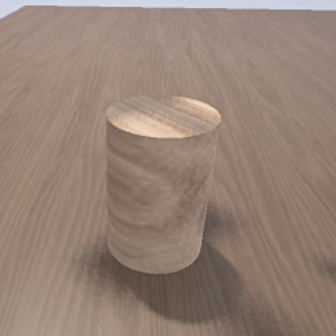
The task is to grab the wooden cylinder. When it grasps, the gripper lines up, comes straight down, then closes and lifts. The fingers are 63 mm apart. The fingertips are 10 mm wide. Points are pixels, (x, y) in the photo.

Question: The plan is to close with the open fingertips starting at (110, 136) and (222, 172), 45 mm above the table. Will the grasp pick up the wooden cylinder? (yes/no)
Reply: yes
